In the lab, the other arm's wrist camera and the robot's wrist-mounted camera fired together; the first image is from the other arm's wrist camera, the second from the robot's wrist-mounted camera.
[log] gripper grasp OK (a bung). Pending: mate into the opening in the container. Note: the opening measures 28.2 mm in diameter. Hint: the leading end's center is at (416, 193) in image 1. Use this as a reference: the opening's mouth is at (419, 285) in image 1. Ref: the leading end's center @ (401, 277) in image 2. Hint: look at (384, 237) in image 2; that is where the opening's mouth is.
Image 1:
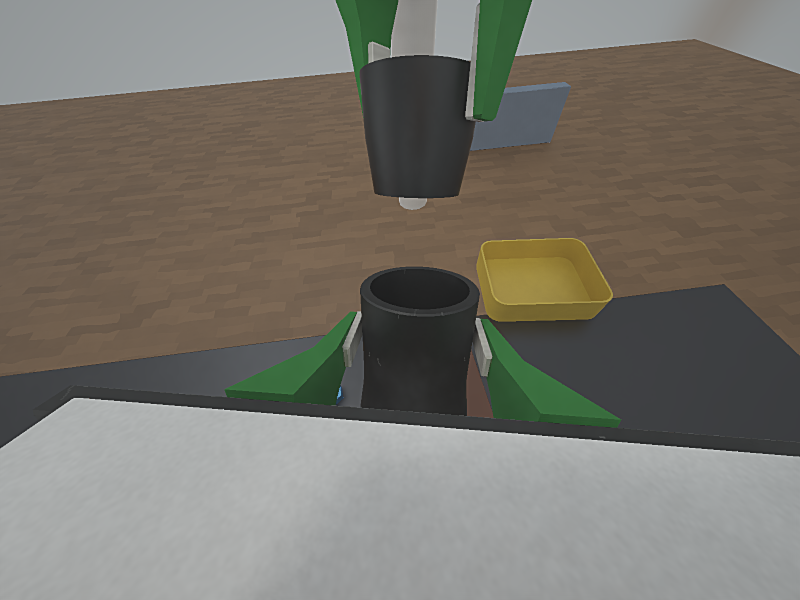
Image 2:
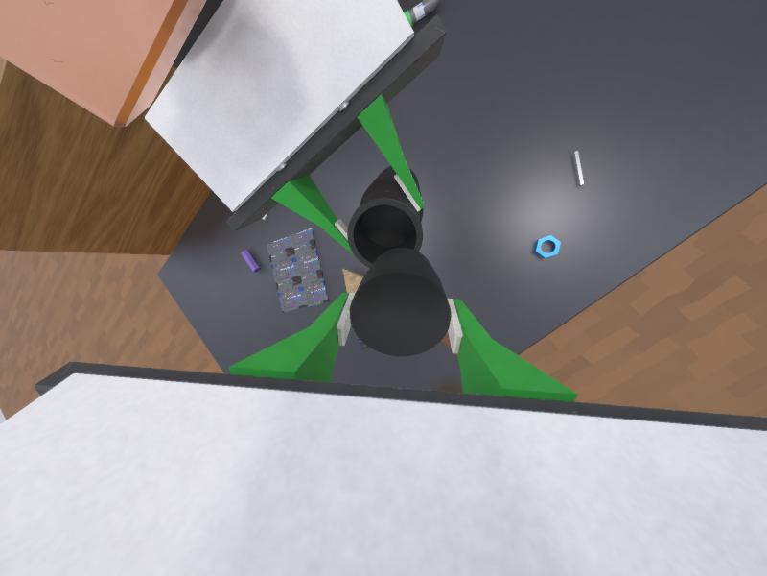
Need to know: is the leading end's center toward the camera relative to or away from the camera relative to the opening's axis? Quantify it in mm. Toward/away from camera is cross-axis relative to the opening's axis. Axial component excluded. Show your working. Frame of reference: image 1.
Image 1: leading end at (416, 193), opening at (419, 285)
Image 2: leading end at (401, 277), opening at (384, 237)
Let g be the gap along the axis, d the offset away from image 1's camera, and s the offset to the right in image 1
s ≈ -2.1 mm
In image 1 it looks 26.2 mm out along the axis: 0.92 g + 0.4 d + 0.01 s = 26.2
In image 2 it looks 10.0 mm across the axis (right is positive): 0.78 d - 0.62 s = 10.0
Solving: g = 23.7 mm, d = 11.2 mm
Final answer: 11.2 mm away
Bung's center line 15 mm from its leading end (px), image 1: (418, 131)
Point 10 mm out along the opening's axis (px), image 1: (421, 251)
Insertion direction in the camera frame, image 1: [-0.02, 0.89, 0.45]
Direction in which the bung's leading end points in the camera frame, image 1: [-0.02, 0.89, 0.45]
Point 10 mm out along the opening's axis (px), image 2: (382, 245)
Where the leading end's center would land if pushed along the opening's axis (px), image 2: (403, 254)
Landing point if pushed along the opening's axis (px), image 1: (413, 271)
